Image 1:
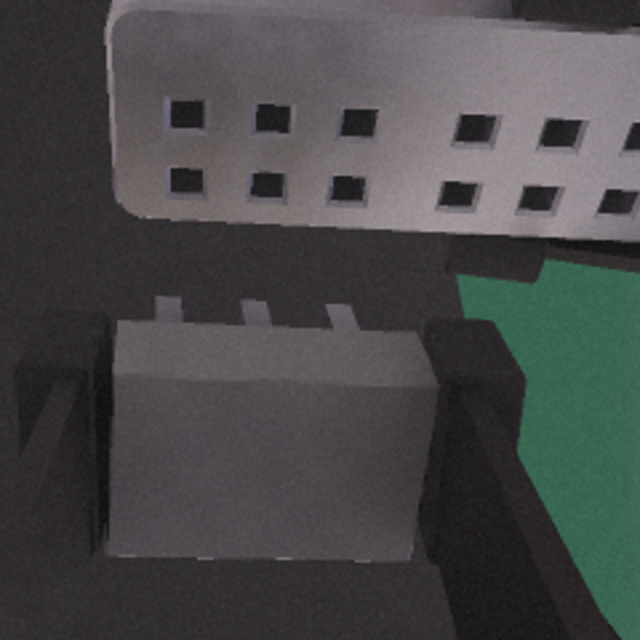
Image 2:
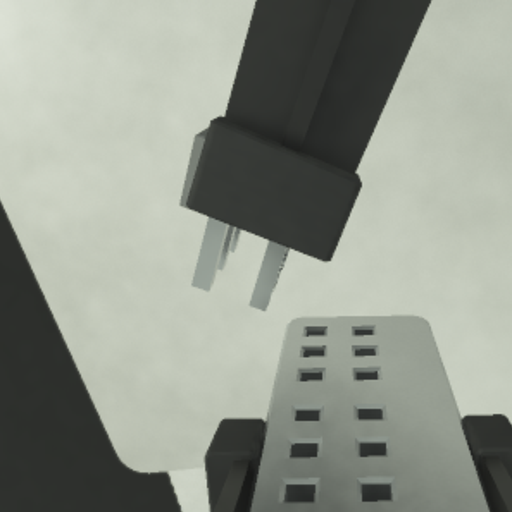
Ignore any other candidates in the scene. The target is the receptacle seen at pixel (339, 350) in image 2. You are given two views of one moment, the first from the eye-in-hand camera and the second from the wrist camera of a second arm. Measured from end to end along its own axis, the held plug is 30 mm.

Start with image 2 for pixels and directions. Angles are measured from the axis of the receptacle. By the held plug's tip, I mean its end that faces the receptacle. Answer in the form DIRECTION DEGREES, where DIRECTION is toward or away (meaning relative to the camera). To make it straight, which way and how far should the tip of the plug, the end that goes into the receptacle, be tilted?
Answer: toward 7

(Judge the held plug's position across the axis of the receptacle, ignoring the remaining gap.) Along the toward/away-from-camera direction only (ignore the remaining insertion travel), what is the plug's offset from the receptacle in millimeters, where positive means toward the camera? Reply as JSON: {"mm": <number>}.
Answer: {"mm": -3.6}

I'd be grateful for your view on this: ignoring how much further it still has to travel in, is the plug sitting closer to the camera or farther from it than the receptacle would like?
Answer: farther

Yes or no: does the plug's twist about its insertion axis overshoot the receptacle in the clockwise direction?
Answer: Yes

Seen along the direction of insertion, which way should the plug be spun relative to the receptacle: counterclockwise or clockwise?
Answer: It should be spun counterclockwise.

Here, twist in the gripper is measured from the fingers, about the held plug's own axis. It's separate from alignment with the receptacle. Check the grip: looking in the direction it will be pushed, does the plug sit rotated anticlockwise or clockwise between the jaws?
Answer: It sits rotated clockwise between the jaws.

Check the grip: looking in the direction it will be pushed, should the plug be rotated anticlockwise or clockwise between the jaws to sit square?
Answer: It should be rotated anticlockwise between the jaws.

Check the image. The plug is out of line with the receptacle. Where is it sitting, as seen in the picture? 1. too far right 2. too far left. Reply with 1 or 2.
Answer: 2

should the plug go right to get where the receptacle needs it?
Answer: yes

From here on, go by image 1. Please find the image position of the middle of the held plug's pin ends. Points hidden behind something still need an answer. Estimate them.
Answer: (248,349)

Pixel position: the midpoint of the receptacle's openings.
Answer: (270,155)

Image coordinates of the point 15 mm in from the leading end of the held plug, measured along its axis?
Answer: (258,405)

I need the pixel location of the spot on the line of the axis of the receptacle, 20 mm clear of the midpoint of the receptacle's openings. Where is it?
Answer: (270,252)

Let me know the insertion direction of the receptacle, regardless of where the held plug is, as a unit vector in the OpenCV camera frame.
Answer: [0.02, -0.68, 0.73]

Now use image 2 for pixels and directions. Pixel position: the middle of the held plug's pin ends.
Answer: (242,274)

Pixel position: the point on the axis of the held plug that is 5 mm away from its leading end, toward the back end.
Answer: (248,254)

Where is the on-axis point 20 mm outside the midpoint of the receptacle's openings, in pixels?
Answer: (337,267)

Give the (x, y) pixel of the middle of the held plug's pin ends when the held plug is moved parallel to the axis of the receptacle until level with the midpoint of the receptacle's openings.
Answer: (249,349)

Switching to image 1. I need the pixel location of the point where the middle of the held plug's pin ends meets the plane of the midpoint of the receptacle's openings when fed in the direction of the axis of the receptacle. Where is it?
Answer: (250,261)

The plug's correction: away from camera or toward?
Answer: Toward the camera.

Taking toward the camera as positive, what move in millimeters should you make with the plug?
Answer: 21.0 mm
